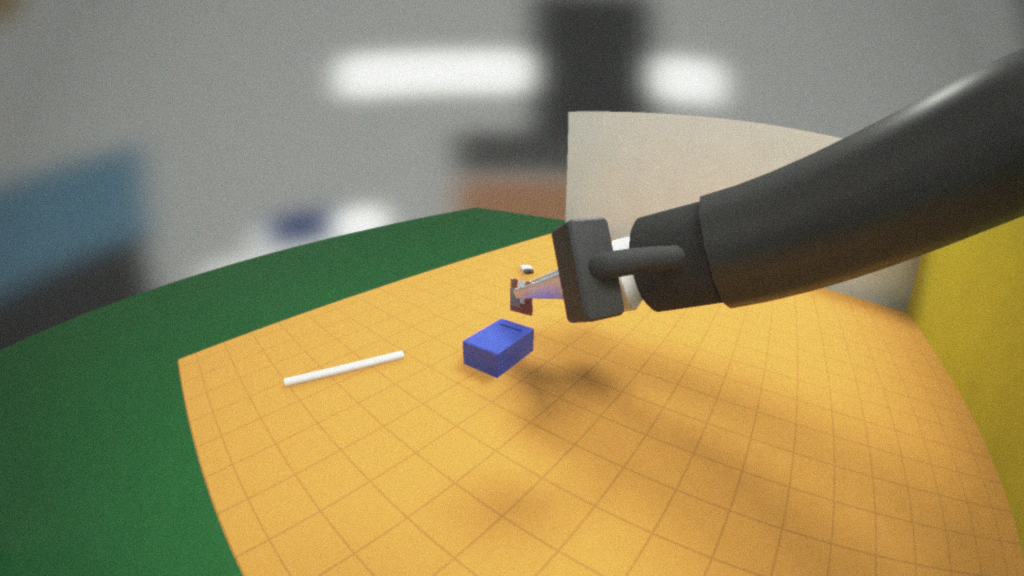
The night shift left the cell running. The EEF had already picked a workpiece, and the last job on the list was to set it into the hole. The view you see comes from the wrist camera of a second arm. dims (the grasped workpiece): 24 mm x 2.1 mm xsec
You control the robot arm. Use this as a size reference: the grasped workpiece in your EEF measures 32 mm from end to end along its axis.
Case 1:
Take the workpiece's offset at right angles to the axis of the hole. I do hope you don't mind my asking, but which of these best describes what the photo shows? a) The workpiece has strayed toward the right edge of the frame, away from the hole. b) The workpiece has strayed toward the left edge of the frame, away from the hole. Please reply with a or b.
a

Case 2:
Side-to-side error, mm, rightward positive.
9.5 mm

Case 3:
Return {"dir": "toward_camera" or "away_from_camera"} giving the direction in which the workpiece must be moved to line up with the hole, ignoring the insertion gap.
{"dir": "toward_camera"}

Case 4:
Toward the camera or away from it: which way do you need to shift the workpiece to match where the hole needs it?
Toward

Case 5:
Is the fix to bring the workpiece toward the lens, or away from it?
Toward the lens, 11.9 mm.
